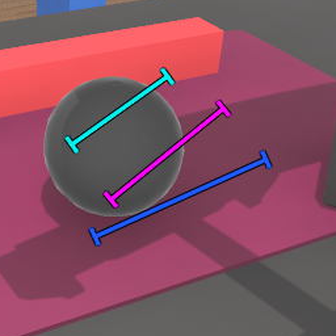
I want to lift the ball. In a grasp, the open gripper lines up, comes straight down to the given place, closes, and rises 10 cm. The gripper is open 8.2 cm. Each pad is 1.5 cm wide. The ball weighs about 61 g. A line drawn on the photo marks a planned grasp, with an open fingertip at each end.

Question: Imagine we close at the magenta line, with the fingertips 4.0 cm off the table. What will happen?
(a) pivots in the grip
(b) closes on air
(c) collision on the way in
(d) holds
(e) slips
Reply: e
